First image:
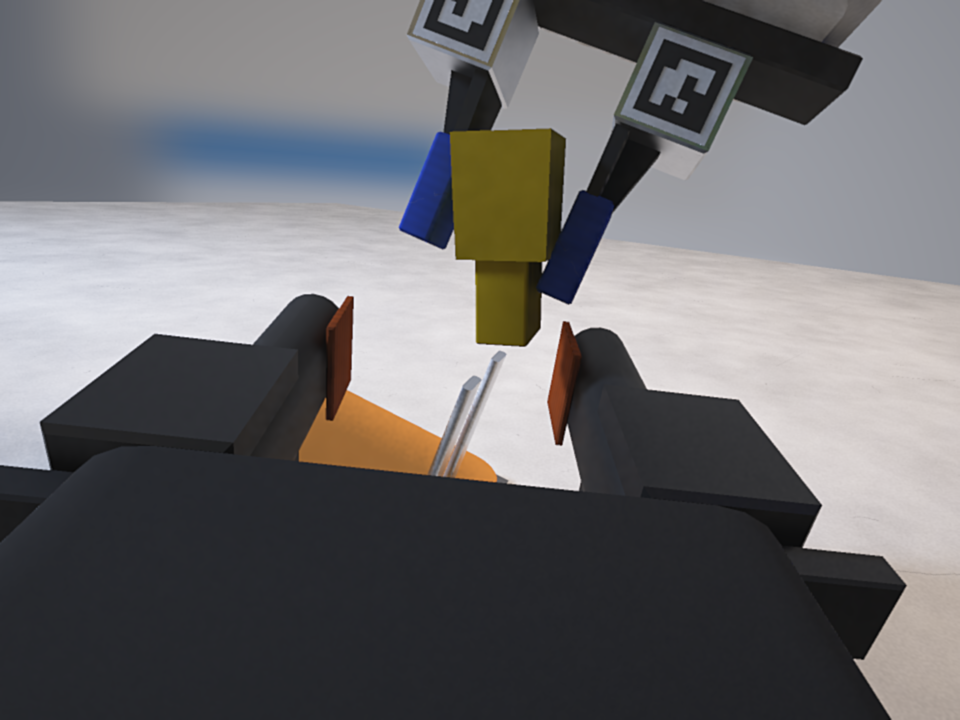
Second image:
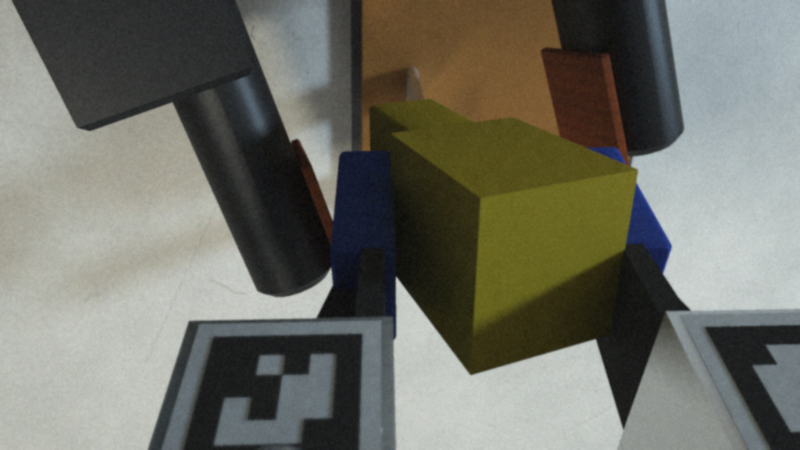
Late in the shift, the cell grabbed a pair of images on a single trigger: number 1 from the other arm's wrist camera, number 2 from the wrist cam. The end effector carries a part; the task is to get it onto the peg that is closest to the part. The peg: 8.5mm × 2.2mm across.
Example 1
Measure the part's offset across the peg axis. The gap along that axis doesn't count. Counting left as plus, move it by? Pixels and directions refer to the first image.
3.6 mm

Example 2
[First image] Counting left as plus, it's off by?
-3.6 mm

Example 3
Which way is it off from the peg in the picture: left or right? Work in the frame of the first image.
Right

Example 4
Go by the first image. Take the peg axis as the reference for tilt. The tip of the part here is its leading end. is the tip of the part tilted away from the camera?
no

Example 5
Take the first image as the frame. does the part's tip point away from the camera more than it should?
no

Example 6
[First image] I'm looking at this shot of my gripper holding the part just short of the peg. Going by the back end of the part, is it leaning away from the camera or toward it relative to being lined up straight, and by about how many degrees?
Away from the camera, 4°

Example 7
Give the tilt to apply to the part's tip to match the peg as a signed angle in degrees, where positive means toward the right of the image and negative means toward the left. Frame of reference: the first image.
-21°

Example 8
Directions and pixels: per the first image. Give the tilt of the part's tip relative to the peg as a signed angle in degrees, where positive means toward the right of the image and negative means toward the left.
+21°

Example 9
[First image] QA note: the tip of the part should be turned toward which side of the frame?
Left

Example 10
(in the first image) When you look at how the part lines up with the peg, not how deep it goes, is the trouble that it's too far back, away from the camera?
No

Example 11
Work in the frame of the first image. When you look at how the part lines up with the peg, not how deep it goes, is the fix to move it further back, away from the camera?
Yes
